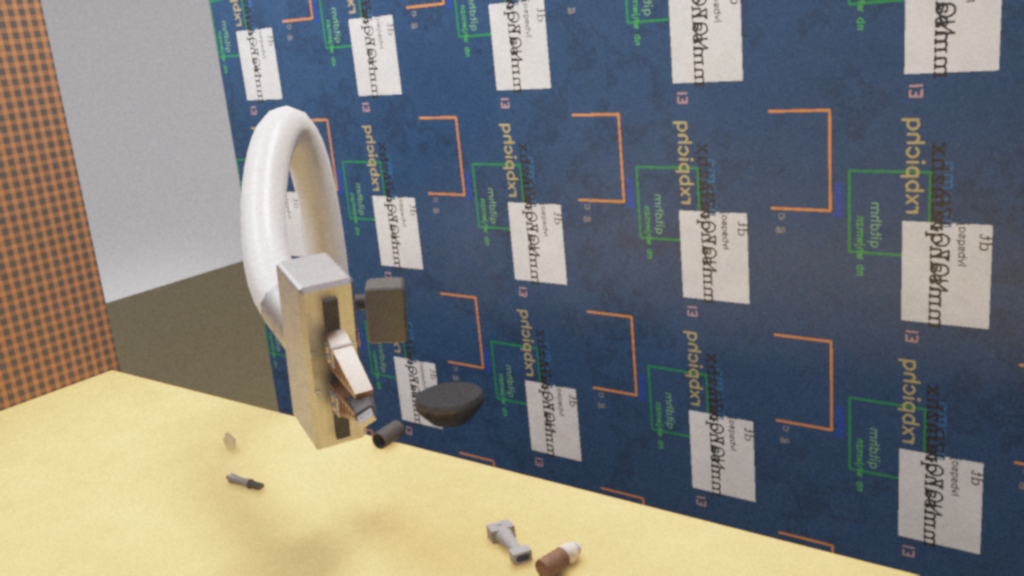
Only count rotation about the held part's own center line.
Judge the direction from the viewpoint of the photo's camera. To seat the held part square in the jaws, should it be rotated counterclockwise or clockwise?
clockwise
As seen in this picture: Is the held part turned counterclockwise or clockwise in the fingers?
counterclockwise
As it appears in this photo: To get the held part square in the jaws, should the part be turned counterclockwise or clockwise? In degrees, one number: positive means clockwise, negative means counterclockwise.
28
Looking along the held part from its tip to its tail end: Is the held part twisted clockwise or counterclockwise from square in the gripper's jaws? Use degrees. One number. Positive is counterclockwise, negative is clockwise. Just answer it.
28
